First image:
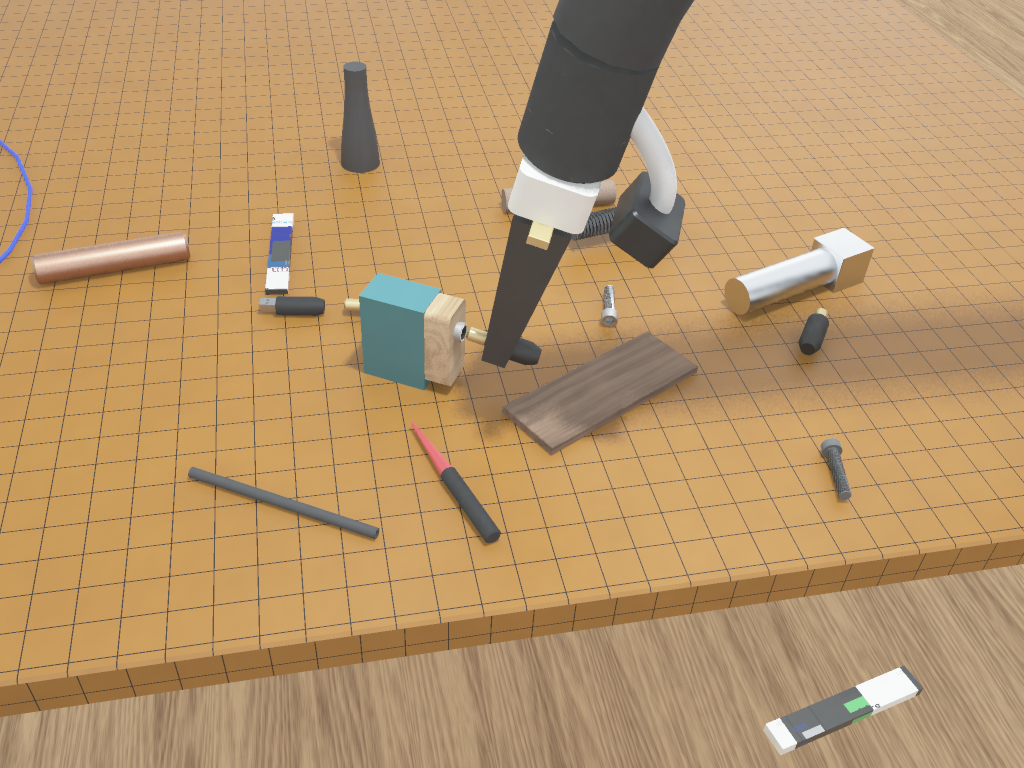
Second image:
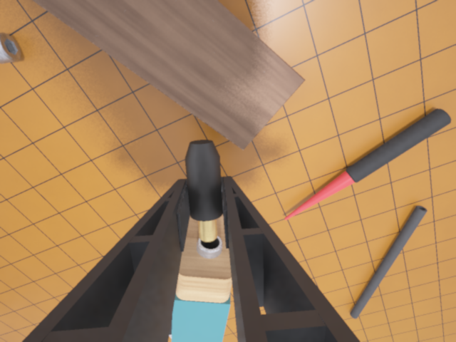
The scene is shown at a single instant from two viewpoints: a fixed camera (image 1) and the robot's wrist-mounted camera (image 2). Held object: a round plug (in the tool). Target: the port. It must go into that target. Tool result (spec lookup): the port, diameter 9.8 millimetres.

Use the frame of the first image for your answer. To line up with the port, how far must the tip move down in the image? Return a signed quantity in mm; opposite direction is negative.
+0.6

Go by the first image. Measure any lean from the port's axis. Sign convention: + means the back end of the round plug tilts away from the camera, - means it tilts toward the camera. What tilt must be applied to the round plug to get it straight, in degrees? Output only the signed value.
-16

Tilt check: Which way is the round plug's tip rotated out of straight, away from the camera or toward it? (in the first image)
The tip is rotated 16° toward the camera.

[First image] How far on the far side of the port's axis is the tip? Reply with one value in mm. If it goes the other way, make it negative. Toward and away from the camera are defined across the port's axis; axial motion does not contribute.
+0.8

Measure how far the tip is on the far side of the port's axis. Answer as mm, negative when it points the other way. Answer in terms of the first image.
+0.8
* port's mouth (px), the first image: (463, 332)
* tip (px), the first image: (467, 332)
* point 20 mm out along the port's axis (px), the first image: (492, 340)
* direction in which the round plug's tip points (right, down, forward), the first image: [-0.95, -0.32, -0.04]
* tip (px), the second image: (208, 238)
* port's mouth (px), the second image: (210, 242)
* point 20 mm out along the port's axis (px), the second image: (214, 211)
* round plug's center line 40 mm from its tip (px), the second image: (202, 161)
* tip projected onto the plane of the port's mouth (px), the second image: (208, 241)
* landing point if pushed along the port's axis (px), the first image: (464, 332)

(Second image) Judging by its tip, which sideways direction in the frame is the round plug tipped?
Right

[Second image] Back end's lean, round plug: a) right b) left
b

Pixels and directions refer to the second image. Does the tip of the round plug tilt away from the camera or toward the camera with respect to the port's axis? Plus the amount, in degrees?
toward, 13 degrees

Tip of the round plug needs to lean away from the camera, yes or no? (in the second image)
Yes
